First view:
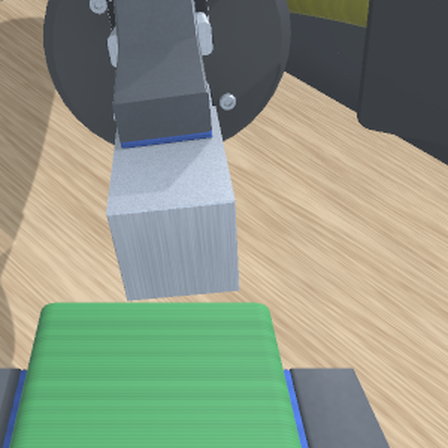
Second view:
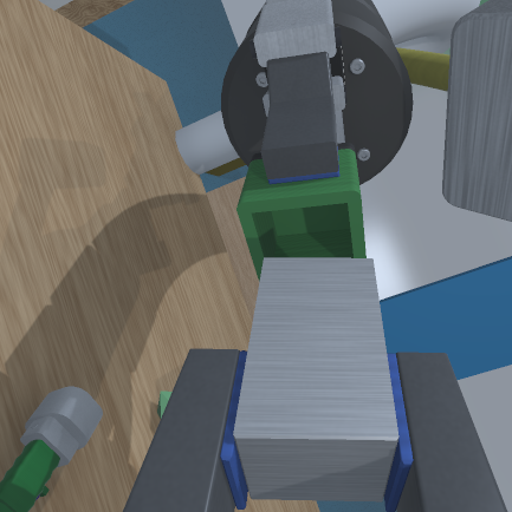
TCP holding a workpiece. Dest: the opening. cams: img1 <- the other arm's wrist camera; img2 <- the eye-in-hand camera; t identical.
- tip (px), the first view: [176, 255]
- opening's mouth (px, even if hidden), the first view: [155, 373]
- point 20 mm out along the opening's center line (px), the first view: [155, 267]
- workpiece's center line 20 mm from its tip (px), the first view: [173, 183]
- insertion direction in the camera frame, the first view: [0.00, 0.61, -0.80]
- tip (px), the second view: [318, 294]
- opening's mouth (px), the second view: [306, 245]
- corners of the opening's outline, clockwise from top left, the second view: [251, 213], [347, 202], [355, 273], [270, 281]
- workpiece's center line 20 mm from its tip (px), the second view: [317, 392]
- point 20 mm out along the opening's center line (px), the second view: [302, 311]
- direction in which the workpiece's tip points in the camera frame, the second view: [0.02, -0.61, 0.79]
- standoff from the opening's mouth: 19.1 mm
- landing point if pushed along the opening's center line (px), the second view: [319, 232]
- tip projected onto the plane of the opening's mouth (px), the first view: [181, 356]

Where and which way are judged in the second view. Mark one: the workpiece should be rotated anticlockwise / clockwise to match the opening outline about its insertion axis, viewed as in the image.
anticlockwise

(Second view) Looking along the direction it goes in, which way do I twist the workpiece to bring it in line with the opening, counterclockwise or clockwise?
Twist it 8° counterclockwise.

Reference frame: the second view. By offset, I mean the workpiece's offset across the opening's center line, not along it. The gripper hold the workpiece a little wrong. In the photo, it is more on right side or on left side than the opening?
Right side

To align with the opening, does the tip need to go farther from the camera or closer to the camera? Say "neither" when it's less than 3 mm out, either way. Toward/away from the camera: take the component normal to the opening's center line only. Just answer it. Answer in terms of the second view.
farther

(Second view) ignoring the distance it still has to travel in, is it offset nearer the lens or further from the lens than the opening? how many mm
nearer the lens, 3.9 mm
